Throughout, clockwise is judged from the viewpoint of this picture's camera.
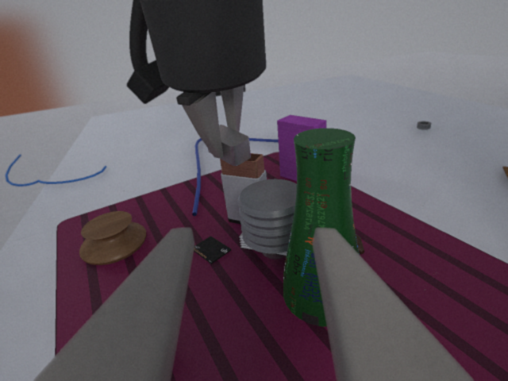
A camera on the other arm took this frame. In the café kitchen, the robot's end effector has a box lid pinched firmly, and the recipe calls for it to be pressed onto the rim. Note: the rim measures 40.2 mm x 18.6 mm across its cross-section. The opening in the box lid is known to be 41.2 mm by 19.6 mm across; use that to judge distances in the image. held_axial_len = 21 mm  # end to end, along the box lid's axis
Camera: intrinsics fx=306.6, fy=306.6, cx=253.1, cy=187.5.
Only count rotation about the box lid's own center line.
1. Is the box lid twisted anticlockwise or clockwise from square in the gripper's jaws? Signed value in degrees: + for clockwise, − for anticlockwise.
22.8
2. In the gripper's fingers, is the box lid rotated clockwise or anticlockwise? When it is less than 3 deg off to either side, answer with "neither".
Clockwise
